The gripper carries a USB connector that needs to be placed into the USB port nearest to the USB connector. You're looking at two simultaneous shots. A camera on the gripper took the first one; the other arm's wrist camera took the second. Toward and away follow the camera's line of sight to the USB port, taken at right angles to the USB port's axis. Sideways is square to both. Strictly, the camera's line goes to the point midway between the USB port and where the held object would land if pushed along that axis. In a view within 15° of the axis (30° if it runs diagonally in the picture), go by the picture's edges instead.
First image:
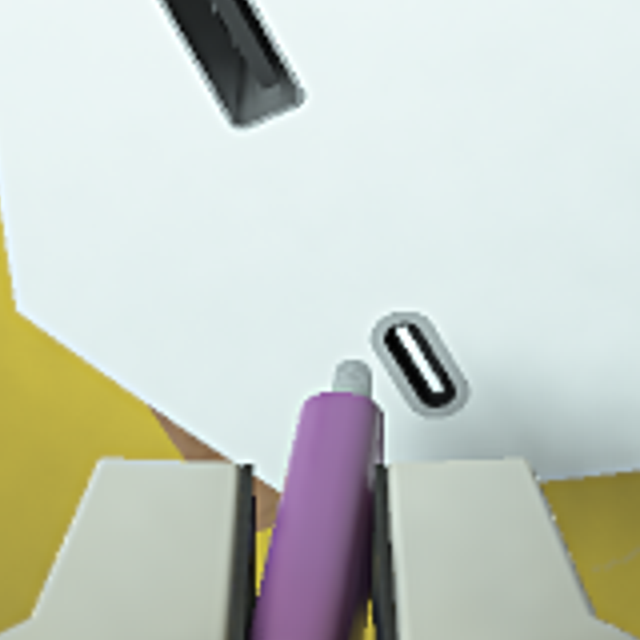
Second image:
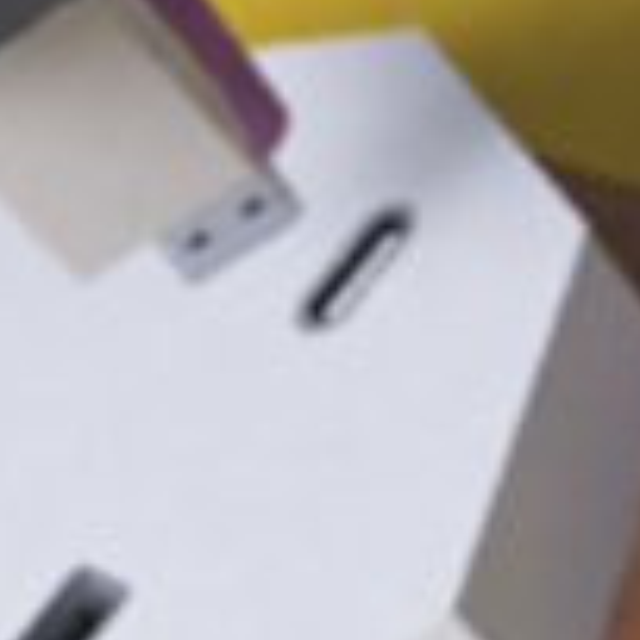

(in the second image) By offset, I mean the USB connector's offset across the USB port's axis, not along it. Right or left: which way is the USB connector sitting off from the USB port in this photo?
left
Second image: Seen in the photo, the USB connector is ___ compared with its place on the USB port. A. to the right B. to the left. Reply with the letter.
B
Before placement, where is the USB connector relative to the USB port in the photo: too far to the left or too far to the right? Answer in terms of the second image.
It's too far to the left.
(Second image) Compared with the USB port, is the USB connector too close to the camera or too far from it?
Too close
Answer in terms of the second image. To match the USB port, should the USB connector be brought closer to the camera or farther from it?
Farther
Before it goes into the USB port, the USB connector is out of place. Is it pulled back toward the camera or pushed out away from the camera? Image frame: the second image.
Pulled back
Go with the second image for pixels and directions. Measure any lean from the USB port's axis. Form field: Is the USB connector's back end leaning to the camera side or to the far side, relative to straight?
The back end leans 7.4° to the camera side.
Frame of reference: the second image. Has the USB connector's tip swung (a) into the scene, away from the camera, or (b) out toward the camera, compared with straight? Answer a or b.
a
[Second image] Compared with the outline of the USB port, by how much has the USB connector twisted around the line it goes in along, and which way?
Clockwise, 26.8°.
